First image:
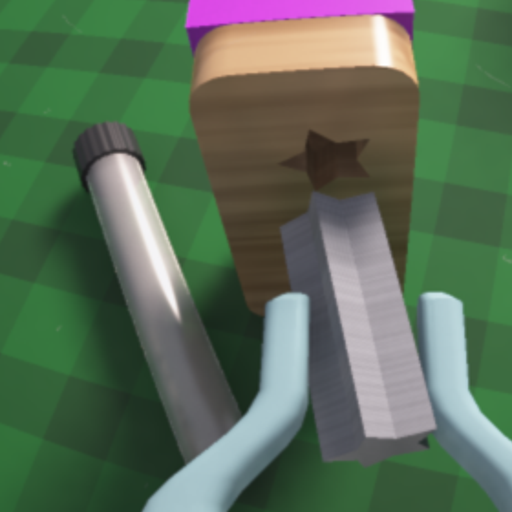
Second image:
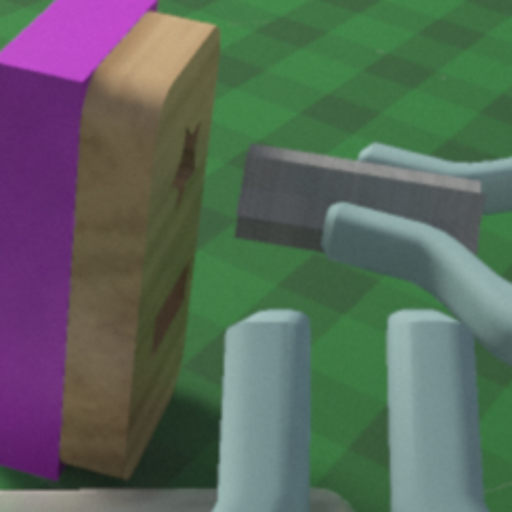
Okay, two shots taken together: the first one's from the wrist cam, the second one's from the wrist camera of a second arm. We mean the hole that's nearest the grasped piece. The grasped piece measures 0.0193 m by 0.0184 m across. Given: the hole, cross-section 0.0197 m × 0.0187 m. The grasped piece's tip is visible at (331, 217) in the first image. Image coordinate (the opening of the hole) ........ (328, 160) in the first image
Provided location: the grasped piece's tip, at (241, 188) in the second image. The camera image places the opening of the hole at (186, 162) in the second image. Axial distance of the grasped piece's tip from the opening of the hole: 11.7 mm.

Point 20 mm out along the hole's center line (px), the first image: (332, 245)
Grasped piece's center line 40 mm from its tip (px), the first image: (376, 413)
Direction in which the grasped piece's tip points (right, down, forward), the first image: [-0.17, -0.82, 0.54]
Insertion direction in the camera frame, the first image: [-0.02, -0.84, 0.55]
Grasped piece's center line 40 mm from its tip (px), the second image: (442, 222)
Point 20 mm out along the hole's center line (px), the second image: (284, 185)
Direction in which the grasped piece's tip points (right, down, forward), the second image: [-0.99, -0.16, 0.03]
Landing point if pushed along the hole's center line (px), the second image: (185, 175)
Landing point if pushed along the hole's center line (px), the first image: (329, 170)
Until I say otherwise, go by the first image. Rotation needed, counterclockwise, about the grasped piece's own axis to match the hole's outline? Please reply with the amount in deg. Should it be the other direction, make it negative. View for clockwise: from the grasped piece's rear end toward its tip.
0.0
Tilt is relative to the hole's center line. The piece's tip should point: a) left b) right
b
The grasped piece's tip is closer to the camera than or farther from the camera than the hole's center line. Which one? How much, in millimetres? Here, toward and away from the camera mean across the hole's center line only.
Farther, 3 mm
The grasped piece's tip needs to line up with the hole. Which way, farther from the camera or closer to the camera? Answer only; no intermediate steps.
Closer
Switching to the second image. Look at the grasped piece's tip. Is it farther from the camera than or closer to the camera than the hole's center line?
Farther
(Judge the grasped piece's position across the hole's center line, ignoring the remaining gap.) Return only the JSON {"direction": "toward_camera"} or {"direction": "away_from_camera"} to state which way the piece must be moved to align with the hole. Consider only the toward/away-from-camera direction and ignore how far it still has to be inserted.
{"direction": "toward_camera"}
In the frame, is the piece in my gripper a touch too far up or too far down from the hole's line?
down
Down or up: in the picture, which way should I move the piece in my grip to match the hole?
up
